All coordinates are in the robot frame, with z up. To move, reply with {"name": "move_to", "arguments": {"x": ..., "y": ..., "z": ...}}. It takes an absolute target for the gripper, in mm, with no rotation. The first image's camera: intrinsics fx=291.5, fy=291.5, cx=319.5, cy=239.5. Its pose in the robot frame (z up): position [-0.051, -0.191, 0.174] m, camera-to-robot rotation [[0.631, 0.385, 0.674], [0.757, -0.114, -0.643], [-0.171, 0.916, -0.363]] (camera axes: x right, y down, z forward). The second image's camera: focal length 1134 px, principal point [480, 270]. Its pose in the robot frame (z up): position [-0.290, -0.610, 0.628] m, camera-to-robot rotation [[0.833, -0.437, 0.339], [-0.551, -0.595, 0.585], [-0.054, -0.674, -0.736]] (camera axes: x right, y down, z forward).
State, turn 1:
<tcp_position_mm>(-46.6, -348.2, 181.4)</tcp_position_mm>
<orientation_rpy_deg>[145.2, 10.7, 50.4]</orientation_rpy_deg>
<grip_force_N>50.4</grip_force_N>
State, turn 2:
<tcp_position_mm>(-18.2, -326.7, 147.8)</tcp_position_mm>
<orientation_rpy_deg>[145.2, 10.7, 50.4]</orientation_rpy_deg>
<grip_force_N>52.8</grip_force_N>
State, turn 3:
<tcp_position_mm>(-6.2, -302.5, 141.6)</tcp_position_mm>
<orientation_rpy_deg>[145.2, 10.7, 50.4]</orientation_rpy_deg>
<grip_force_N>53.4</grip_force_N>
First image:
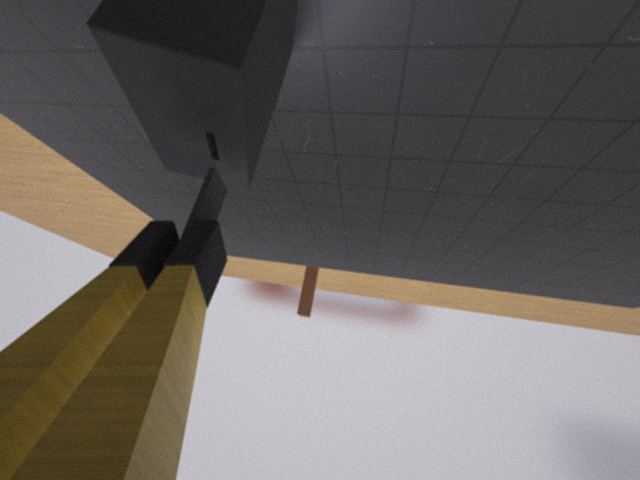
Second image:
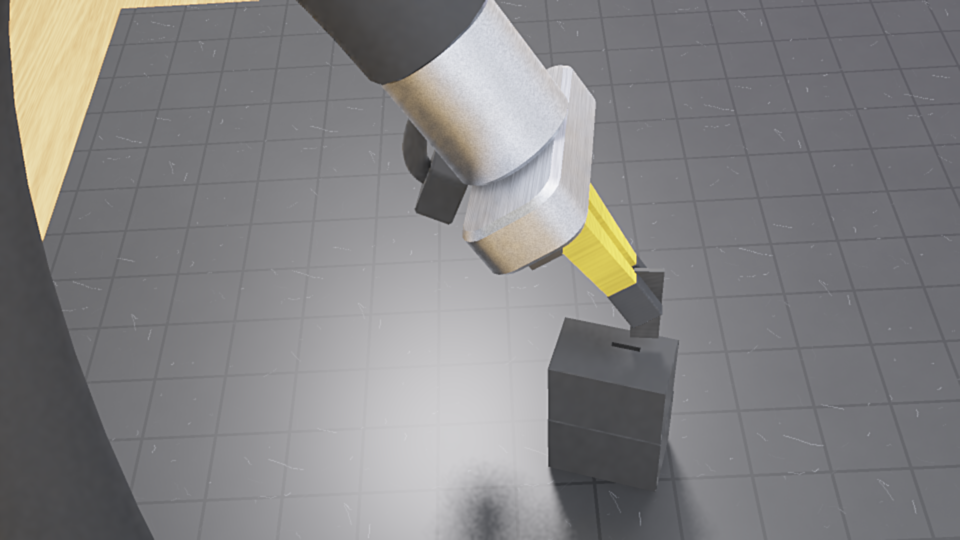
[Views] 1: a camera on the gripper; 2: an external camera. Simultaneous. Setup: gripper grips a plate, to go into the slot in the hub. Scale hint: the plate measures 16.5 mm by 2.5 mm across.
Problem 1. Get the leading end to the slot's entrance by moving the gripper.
{"name": "move_to", "arguments": {"x": -15.2, "y": -297.4, "z": 133.3}}
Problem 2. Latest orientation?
[145.2, 10.7, 50.4]
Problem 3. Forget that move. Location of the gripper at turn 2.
(-18.2, -326.7, 147.8)
